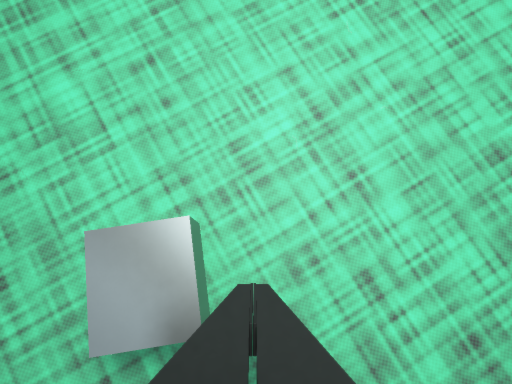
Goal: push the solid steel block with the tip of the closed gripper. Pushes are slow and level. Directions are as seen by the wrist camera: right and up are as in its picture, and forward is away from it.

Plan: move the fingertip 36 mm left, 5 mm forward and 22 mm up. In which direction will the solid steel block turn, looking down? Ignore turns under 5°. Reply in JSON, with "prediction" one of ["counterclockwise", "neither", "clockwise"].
{"prediction": "counterclockwise"}
